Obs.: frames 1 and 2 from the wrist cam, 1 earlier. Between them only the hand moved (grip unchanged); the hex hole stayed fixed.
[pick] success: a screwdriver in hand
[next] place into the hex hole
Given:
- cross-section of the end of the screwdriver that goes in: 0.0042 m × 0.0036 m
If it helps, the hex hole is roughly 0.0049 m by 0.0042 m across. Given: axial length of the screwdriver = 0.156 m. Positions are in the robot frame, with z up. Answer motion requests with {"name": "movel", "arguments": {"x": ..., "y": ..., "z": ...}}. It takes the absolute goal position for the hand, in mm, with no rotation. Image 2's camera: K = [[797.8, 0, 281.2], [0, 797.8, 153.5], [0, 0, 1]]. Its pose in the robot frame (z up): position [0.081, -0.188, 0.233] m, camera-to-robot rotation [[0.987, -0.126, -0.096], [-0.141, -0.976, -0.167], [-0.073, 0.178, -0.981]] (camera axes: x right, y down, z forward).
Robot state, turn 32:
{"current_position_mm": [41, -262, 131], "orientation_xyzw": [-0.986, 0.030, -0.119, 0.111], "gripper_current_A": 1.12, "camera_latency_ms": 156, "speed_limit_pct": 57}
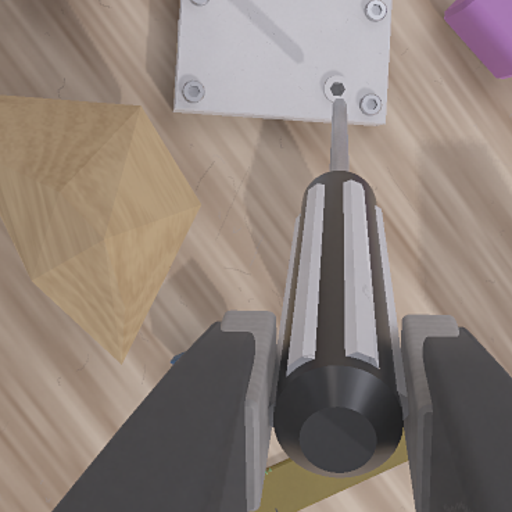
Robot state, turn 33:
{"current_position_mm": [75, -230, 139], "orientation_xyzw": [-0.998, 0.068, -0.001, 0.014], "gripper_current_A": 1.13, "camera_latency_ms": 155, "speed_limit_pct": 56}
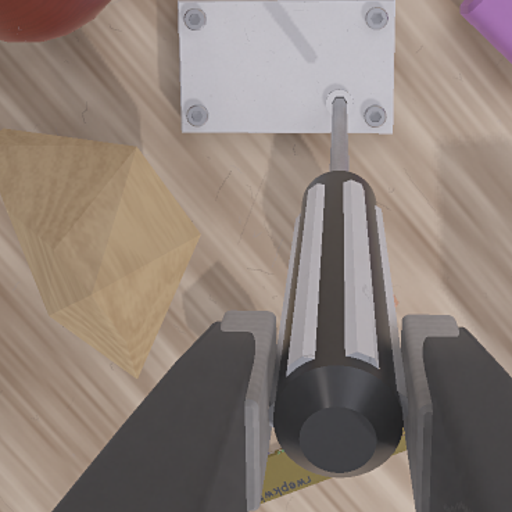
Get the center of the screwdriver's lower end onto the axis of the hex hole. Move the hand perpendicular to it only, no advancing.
{"name": "movel", "arguments": {"x": 75, "y": -231, "z": 139}}

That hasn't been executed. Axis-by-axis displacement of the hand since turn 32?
[34, 32, 8]

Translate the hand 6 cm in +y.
{"name": "movel", "arguments": {"x": 75, "y": -170, "z": 139}}
